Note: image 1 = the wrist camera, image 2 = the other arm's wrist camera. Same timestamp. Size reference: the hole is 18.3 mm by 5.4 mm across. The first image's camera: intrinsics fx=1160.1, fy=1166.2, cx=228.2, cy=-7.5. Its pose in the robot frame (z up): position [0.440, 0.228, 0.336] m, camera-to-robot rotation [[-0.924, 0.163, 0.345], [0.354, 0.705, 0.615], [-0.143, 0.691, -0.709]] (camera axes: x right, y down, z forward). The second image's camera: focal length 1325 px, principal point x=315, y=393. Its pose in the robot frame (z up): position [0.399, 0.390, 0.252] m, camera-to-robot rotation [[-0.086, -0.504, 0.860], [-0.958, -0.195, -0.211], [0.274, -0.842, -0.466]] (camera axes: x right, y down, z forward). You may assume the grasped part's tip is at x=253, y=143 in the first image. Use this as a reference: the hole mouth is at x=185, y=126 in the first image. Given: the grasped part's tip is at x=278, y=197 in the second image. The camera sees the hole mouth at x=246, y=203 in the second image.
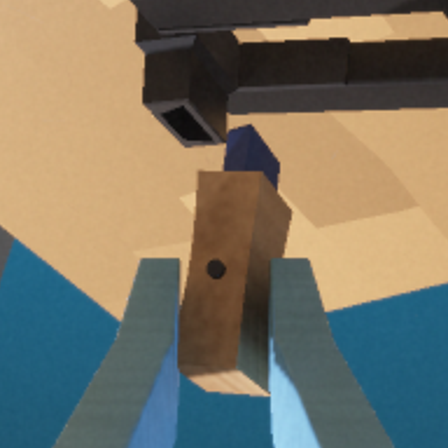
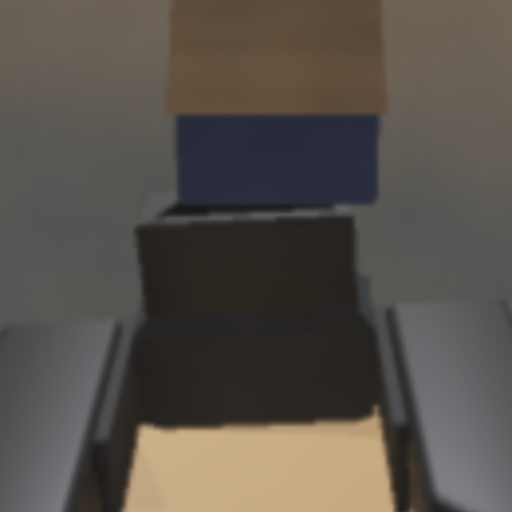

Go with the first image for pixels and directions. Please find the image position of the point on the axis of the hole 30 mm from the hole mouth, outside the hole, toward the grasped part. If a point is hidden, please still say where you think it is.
x=179, y=292
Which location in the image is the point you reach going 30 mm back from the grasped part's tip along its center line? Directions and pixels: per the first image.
x=229, y=317
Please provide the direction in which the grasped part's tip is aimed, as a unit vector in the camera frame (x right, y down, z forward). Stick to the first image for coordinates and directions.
[0.14, -0.86, 0.48]
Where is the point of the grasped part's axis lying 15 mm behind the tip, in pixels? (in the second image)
x=276, y=25
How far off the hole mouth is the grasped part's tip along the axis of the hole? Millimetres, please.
6.1 mm
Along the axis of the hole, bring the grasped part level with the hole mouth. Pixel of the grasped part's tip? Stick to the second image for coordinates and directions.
x=282, y=260
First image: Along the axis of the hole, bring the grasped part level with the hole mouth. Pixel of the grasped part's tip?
x=253, y=110
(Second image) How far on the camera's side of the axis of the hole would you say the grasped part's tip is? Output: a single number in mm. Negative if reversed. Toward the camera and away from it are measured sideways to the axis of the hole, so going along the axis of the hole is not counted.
14.2
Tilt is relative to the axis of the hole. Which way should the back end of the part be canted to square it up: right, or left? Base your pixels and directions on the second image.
It should be canted left.
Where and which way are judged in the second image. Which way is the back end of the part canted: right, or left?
It's canted right.
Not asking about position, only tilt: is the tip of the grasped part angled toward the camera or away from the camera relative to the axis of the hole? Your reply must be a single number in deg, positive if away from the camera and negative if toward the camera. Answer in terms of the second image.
-6
